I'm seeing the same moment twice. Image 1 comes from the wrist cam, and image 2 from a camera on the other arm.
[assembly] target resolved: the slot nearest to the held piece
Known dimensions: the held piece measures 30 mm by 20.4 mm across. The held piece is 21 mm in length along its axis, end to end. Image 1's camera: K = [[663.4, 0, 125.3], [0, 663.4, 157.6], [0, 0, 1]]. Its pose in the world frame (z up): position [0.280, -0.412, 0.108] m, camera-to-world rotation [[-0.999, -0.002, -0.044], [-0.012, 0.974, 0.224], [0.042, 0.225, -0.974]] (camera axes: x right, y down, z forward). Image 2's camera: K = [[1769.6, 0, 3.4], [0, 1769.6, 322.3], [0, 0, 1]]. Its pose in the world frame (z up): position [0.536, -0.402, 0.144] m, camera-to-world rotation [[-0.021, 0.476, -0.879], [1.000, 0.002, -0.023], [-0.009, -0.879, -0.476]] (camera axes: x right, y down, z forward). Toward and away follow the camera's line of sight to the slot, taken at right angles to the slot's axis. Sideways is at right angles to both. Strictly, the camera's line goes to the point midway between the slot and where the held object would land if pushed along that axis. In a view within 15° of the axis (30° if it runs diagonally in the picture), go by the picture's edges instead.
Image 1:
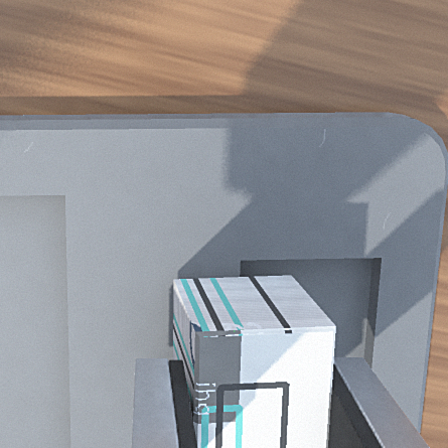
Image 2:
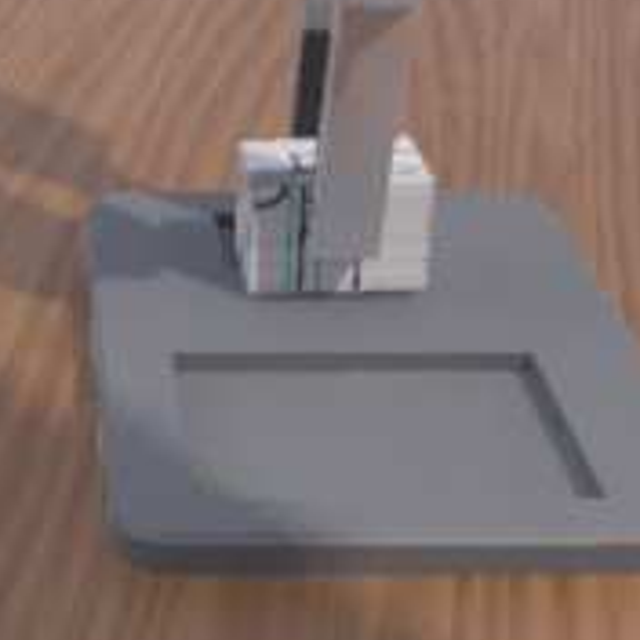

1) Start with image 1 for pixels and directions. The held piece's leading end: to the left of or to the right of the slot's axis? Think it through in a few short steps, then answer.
Leading end at x=229, y=356, slot at x=305, y=349
Gap along the axis ≈ 0.9 mm
Pushed straight in, it lands at x=228, y=354
Its miss has a component of 70.8 px left
Scale that way ≈ 5.65 px/mm
Offset = 70.8 / 5.65 = 12.5 mm
Answer: left
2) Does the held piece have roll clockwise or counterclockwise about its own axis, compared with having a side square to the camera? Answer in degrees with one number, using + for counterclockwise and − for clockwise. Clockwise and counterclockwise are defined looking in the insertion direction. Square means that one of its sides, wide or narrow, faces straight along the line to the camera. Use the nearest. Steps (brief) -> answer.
Across its leading end, its midline runs from x=175, y=359 to x=283, y=354
Square to the camera, that would run from x=180, y=380 to x=279, y=333
So it's rolled about 25° clockwise
Answer: -25
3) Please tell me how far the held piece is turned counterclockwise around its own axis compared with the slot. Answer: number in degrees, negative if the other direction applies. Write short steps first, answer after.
Across its leading end, its midline runs from x=175, y=359 to x=283, y=354
Matched to the slot, that would run from x=175, y=359 to x=283, y=354
So it's rolled about 0°
Answer: 0
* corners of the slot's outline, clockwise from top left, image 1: x=240, y=260, x=381, y=257, x=365, y=432, x=233, y=436
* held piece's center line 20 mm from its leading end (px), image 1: x=261, y=423
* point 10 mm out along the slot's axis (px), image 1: x=324, y=380
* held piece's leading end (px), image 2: x=328, y=269
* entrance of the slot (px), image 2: x=313, y=239
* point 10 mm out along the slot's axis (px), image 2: x=317, y=189
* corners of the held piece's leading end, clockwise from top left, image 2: x=239, y=249, x=400, y=245, x=421, y=290, x=252, y=294
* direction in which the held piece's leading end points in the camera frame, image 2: [0.03, 0.90, 0.44]
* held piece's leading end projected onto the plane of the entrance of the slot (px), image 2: x=327, y=273
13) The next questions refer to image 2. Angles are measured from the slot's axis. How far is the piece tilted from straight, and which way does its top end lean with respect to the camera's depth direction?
2 degrees, top end away from the camera
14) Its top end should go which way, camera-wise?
Toward the camera.
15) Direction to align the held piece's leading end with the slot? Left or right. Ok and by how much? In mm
left, 3.0 mm
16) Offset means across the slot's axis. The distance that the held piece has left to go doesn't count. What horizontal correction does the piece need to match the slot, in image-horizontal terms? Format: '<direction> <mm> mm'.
left 3.0 mm
